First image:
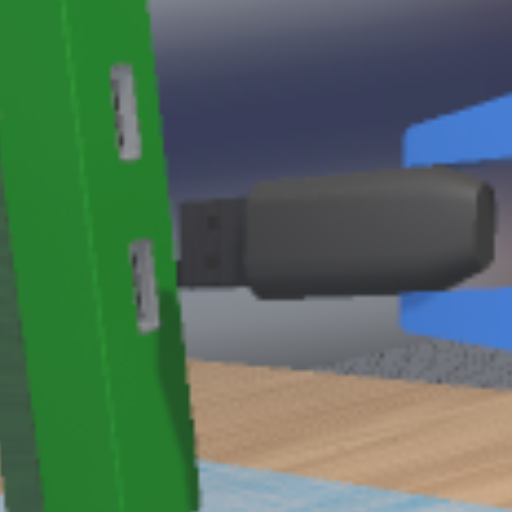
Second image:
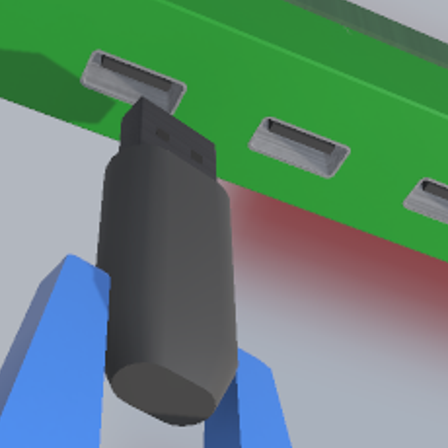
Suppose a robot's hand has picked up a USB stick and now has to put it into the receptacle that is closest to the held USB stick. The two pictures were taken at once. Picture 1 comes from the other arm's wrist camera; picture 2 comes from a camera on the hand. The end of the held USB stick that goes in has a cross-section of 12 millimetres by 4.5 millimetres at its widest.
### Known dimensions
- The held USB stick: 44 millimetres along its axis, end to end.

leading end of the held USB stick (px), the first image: (185, 246)
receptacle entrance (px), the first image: (144, 286)
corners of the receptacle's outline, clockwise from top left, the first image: (130, 245), (149, 240), (158, 326), (140, 332)
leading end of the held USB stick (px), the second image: (168, 131)
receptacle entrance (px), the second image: (133, 84)
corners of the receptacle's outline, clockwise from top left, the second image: (96, 51), (185, 85), (169, 115), (82, 82)
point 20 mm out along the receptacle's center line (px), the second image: (127, 176)
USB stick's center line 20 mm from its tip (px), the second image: (166, 232)
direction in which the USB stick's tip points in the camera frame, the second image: [0.05, -0.70, 0.71]
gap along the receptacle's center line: 7.3 mm
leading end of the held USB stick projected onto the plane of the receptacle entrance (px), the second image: (169, 99)
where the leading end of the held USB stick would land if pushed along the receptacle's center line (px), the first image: (141, 249)
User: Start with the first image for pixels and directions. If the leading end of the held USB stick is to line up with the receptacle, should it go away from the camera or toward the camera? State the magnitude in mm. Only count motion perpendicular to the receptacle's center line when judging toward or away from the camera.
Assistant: 0.4 mm away
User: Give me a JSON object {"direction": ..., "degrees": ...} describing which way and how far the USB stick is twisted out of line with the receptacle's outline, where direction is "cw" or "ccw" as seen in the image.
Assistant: {"direction": "cw", "degrees": 14}
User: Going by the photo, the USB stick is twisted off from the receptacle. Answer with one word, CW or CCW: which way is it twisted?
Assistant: CW
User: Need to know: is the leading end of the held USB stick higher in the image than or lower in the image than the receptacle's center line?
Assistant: higher
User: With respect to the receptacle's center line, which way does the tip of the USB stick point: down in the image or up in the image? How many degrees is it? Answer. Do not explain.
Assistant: 0°
